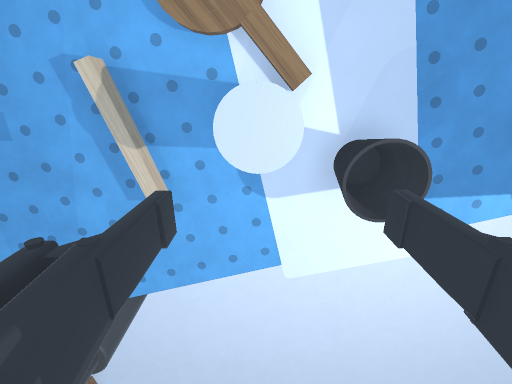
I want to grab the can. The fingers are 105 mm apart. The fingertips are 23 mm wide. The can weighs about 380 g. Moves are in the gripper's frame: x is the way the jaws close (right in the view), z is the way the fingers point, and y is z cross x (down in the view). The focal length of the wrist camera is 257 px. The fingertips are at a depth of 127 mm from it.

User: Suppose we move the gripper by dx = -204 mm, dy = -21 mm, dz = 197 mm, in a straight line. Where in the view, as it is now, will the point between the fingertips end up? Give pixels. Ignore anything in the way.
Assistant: (97, 127)

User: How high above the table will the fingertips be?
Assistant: 10 mm

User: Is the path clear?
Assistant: No

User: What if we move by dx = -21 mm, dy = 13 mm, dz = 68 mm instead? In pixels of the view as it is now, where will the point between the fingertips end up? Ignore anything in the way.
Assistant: (245, 190)

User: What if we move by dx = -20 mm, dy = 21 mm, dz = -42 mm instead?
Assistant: (234, 310)

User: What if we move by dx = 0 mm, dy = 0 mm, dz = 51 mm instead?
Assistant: (274, 180)

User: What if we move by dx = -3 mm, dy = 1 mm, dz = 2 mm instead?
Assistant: (273, 212)

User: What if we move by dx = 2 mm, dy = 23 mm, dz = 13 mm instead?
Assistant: (281, 238)

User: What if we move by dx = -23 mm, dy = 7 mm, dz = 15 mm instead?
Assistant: (235, 212)

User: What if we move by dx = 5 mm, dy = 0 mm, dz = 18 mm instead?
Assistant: (286, 197)

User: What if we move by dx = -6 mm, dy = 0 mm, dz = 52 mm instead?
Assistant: (266, 180)
